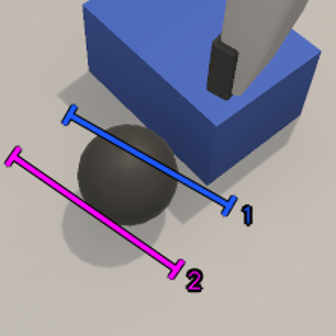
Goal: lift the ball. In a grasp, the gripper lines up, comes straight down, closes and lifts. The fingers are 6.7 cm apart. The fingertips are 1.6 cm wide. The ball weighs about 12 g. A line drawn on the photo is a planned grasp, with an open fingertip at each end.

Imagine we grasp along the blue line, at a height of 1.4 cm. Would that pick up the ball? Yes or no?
Yes
